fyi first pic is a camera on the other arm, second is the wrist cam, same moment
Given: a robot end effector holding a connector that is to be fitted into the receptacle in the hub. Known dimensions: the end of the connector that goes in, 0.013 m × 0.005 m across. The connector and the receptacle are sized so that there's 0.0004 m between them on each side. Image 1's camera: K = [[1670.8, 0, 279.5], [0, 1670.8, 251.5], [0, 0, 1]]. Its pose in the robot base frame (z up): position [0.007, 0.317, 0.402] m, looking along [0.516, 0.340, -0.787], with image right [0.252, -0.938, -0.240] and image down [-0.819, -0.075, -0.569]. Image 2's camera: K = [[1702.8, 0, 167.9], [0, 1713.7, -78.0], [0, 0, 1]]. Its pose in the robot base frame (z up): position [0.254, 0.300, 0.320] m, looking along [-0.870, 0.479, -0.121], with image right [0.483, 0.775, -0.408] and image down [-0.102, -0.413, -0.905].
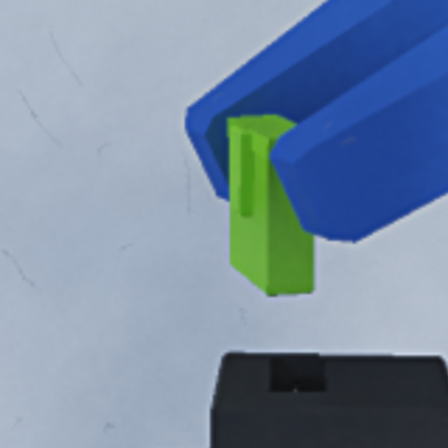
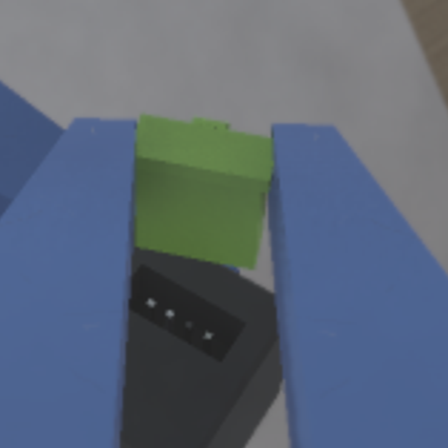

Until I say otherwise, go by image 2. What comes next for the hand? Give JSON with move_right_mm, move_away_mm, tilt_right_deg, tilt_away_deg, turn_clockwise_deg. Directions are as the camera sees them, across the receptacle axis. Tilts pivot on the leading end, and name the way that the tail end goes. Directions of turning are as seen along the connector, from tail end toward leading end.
{"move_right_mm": -1.0, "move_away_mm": -2.7, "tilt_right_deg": 3, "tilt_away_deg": -2, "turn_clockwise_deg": 19}

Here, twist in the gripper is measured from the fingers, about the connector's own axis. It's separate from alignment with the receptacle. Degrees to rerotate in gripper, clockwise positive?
-11°

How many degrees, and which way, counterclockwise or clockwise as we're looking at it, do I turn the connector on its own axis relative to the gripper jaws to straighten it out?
11 degrees counterclockwise
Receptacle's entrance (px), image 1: (297, 375)
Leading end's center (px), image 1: (270, 280)
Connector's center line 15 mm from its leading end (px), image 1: (272, 135)
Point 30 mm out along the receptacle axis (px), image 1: (302, 85)
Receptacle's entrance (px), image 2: (180, 312)
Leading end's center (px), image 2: (199, 241)
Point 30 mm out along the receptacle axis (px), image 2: (202, 146)
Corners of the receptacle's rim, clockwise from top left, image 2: (141, 263), (247, 323), (220, 362), (114, 300)
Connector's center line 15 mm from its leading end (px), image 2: (204, 152)
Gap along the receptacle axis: 10 mm
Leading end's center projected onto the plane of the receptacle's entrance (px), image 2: (192, 292)
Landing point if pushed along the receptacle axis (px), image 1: (269, 374)

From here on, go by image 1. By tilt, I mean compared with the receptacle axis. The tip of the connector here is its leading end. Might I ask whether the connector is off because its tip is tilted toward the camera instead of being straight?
No

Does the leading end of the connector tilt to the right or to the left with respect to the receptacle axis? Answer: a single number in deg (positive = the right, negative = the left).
0
